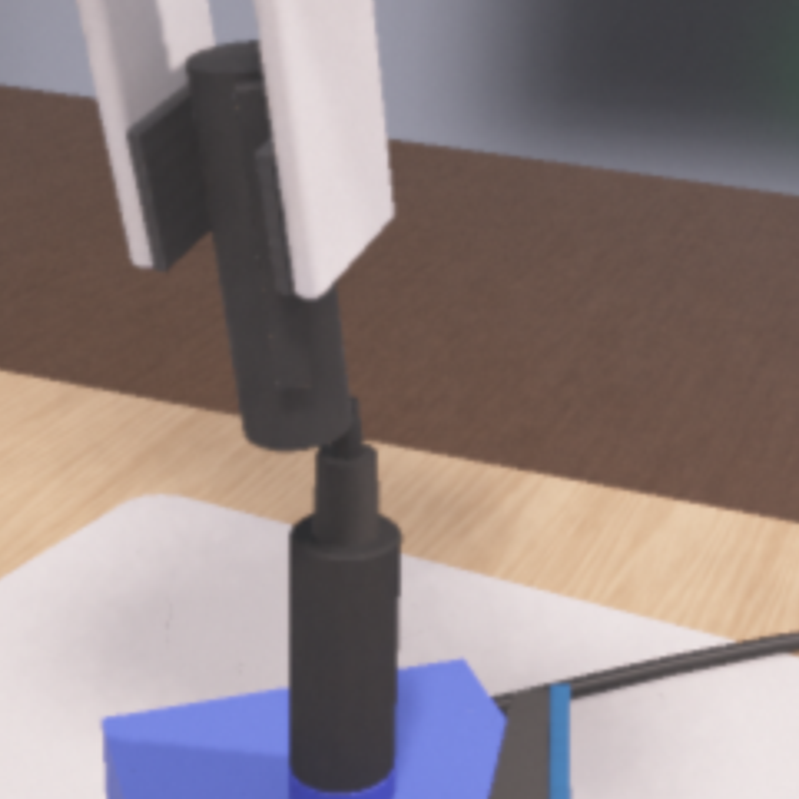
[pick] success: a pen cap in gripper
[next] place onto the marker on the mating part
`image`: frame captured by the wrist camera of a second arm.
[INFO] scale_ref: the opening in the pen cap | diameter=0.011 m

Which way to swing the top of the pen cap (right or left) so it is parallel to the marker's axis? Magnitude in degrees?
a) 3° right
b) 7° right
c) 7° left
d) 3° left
b

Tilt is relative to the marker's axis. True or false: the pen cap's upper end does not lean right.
true

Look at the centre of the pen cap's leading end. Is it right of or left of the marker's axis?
Left

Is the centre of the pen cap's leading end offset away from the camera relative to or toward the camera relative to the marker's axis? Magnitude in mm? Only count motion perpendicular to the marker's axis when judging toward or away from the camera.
Toward, 13 mm

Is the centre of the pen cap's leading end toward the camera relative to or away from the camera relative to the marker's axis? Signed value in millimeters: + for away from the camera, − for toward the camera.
-13

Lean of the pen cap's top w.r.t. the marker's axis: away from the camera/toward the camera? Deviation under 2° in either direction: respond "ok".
Toward
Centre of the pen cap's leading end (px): (298, 426)
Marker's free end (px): (347, 399)
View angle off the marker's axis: 68°
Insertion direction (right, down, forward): [-0.06, 0.92, 0.38]
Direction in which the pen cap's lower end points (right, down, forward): [0.05, 0.88, 0.46]
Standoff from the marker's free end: 1 mm
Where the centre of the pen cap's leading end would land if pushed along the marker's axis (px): (298, 434)
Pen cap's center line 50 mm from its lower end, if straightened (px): (299, 48)
